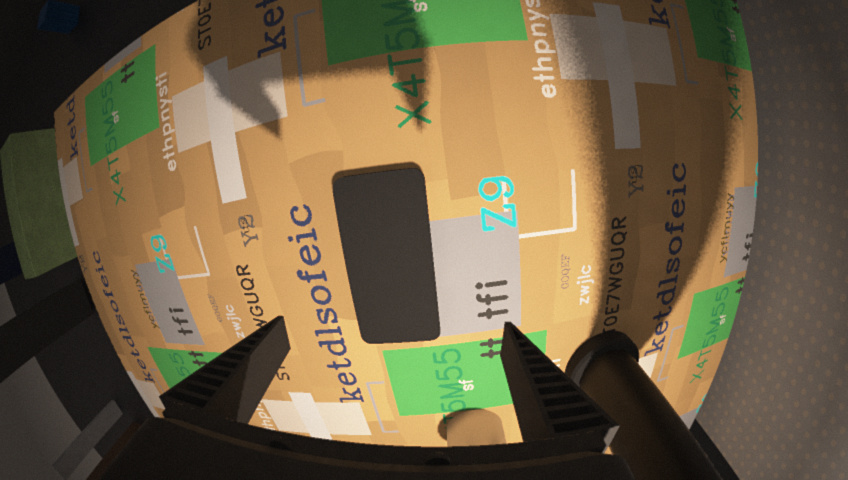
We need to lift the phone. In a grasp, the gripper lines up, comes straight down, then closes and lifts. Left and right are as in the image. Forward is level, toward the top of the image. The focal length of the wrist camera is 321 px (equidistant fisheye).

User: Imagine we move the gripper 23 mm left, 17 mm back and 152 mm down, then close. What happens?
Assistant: It's held firmly, and lifts cleanly.
